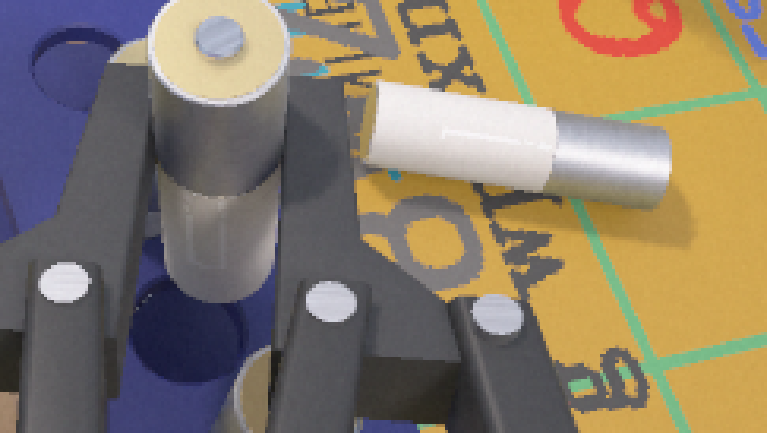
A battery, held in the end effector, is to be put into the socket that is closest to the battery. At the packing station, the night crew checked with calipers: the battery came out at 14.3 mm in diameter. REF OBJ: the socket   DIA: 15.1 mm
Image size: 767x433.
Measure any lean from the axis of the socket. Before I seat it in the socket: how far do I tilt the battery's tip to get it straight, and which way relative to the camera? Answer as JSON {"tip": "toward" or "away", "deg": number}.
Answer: {"tip": "toward", "deg": 8.5}
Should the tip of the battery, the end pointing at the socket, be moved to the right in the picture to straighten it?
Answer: No
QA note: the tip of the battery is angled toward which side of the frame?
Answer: Right
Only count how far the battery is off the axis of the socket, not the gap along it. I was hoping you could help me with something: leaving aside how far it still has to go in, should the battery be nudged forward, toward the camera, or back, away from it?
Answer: forward
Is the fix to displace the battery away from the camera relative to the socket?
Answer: No
